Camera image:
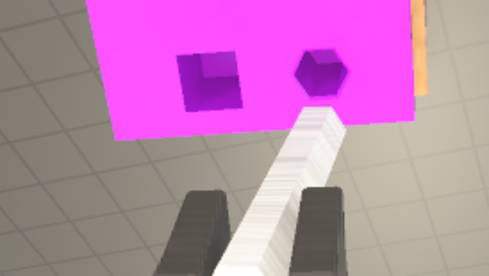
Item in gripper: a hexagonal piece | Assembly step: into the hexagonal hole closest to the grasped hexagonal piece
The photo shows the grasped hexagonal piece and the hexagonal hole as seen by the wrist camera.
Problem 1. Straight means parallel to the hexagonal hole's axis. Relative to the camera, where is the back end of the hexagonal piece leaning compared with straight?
Toward the camera
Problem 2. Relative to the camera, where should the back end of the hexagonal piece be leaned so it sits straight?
Away from the camera
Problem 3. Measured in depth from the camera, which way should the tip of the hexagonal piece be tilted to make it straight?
Toward the camera
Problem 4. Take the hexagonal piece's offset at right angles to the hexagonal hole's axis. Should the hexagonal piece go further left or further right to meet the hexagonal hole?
left
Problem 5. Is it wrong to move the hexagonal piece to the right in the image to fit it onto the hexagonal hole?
Yes
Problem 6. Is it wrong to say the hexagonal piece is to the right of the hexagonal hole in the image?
No
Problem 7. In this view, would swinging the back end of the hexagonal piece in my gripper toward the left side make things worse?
Yes
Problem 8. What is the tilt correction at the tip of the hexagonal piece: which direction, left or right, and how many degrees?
Left, 5.0°
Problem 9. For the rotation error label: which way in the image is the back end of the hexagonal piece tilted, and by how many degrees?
Left, 5.0°
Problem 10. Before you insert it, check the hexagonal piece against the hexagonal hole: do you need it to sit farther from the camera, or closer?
Closer
